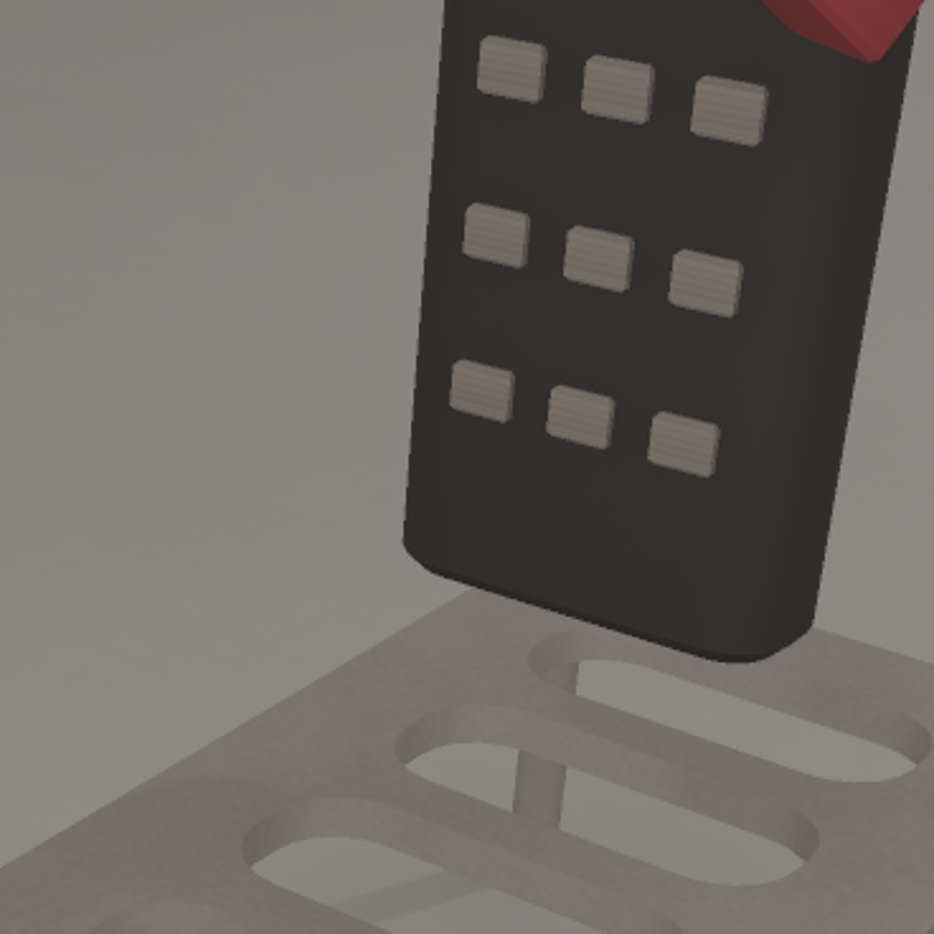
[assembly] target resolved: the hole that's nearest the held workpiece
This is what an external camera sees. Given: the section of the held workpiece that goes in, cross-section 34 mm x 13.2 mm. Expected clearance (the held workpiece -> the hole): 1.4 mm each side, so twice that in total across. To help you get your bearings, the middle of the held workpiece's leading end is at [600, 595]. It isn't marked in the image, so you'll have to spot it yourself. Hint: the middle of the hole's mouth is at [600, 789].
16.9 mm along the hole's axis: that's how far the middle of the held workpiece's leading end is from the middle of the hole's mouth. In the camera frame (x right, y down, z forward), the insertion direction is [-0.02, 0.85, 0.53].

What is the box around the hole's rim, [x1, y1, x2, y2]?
[396, 705, 819, 884]
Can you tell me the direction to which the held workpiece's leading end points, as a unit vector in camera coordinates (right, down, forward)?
[-0.02, 0.85, 0.53]
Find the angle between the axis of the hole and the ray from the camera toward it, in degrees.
61.5°
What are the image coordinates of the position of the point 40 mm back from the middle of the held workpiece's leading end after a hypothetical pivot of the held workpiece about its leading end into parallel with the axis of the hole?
[662, 85]
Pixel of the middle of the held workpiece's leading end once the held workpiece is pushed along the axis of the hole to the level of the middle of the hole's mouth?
[577, 780]
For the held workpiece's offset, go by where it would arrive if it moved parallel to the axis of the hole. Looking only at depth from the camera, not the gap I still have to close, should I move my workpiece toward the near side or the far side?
Toward the near side.
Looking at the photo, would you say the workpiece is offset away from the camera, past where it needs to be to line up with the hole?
Yes
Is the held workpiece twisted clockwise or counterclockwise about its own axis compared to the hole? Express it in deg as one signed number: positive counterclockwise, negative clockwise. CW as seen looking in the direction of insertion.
1.4
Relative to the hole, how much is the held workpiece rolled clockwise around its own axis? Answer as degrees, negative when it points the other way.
-1.4
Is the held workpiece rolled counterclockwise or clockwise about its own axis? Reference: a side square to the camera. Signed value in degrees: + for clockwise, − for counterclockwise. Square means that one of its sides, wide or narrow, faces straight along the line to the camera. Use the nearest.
25.7
